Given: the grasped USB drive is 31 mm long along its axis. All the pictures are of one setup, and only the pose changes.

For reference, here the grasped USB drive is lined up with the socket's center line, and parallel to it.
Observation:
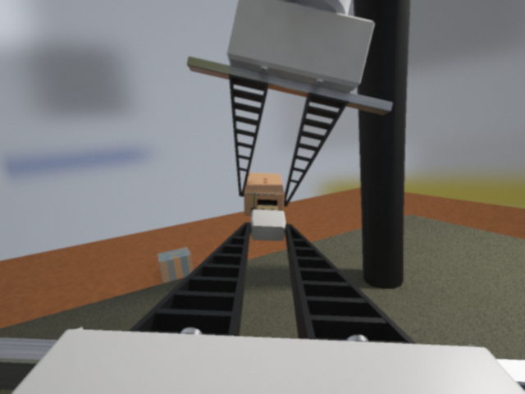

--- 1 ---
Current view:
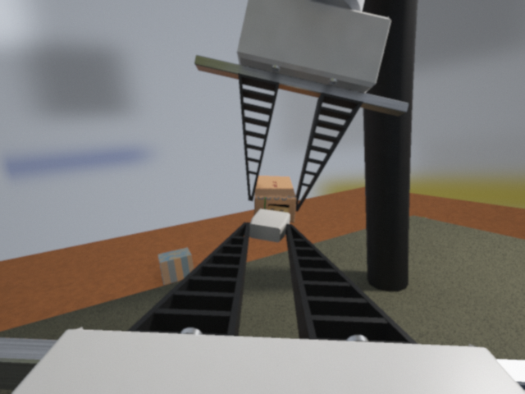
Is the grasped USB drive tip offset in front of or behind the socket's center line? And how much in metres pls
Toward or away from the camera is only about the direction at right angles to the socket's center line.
0.0001 m in front
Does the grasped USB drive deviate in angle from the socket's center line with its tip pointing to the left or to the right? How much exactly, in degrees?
15° right
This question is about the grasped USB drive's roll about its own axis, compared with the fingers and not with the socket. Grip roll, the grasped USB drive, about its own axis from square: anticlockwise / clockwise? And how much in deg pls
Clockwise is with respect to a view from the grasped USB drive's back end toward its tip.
0°

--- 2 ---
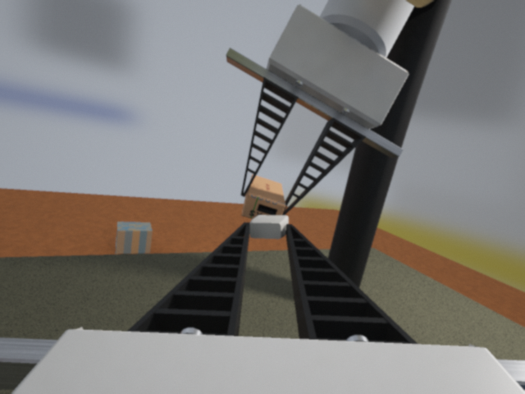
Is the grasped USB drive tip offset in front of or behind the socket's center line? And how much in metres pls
0.0005 m behind
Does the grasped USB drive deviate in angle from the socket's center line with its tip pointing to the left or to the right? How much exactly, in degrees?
12° right
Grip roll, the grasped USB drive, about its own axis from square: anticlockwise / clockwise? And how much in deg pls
4° anticlockwise

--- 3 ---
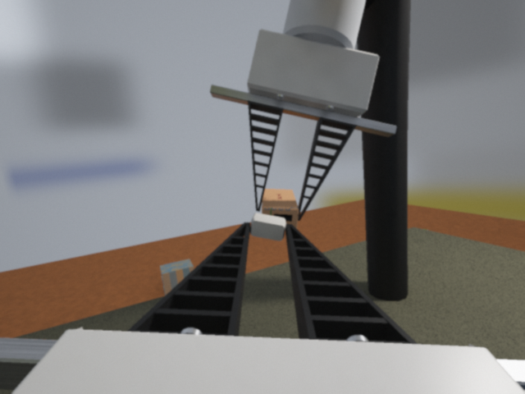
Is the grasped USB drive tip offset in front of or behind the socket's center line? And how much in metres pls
0.0084 m in front
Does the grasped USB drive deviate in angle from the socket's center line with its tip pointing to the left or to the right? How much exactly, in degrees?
1° right
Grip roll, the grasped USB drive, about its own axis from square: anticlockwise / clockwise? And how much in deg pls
8° clockwise

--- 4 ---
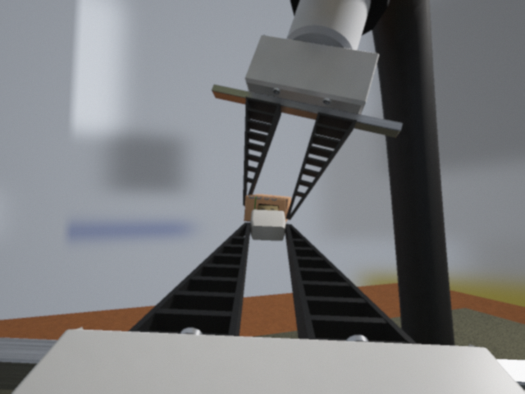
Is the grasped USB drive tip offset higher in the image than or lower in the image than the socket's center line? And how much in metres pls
0.0000 m
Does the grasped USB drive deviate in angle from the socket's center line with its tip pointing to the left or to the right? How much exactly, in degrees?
8° left
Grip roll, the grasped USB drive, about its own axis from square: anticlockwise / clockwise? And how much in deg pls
0°

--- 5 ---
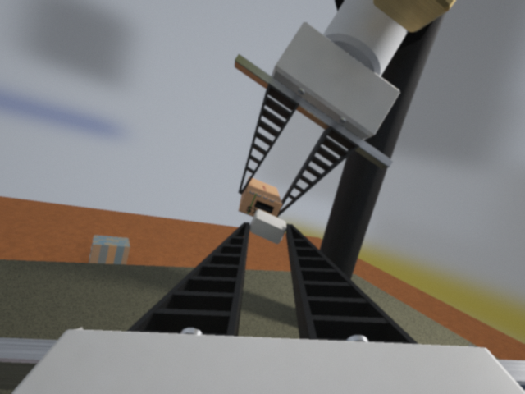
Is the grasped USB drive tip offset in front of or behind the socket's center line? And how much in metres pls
0.0015 m behind
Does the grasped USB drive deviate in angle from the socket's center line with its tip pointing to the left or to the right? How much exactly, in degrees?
4° right
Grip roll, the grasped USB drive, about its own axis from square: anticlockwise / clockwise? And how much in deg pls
22° clockwise

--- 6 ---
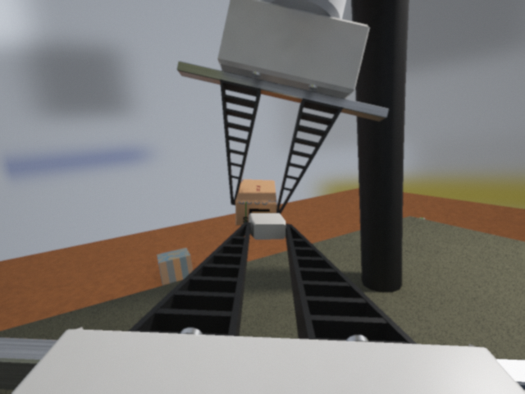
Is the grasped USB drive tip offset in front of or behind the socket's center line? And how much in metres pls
0.0002 m behind
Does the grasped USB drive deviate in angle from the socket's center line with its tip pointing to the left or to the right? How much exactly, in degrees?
7° left
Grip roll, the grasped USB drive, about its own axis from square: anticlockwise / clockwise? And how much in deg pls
1° anticlockwise

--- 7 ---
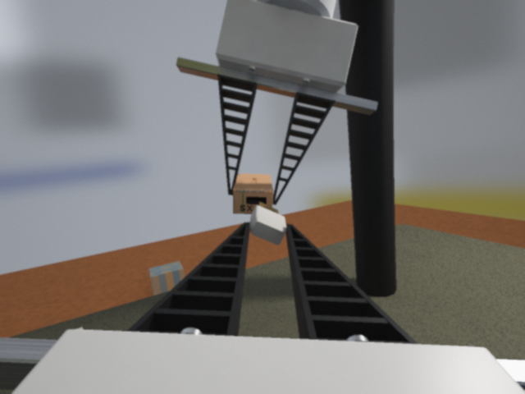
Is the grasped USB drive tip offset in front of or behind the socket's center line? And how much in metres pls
0.0025 m behind
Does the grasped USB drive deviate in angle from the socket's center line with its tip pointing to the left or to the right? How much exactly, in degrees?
2° right
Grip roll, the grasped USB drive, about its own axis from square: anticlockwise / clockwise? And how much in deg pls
22° clockwise
